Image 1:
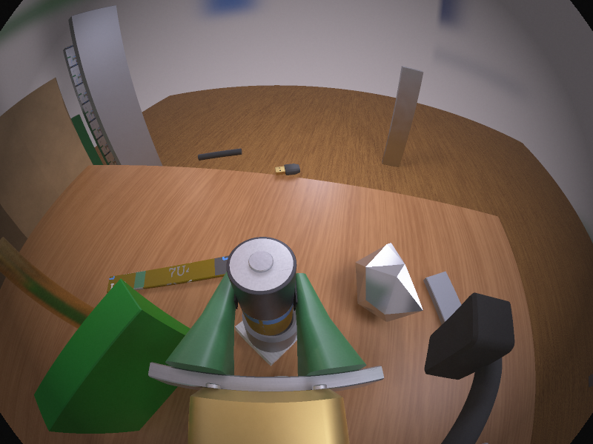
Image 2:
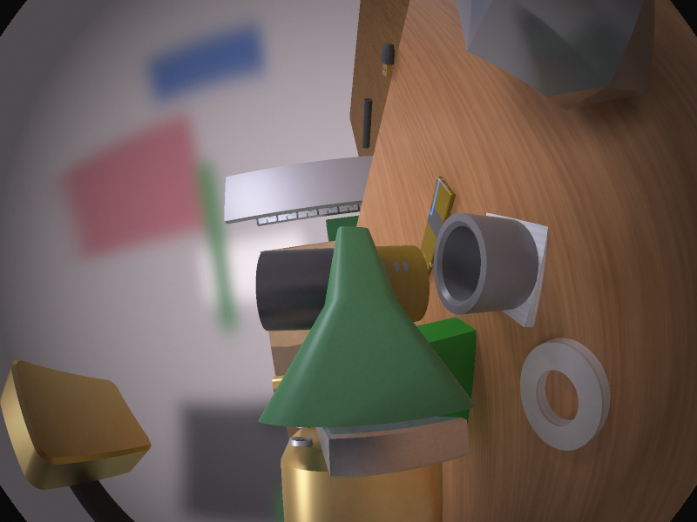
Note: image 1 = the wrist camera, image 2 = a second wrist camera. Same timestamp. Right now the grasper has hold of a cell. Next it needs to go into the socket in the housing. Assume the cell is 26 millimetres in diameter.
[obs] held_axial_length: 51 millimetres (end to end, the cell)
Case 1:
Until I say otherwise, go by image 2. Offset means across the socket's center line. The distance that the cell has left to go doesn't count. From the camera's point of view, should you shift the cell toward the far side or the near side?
The far side
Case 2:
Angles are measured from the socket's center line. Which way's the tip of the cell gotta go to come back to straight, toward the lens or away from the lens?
Away
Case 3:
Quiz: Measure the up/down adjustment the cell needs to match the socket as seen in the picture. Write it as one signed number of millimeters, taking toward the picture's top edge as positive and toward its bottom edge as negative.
+7 mm
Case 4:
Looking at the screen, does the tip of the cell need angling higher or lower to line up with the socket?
Lower
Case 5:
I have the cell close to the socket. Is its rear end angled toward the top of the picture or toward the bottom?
Bottom
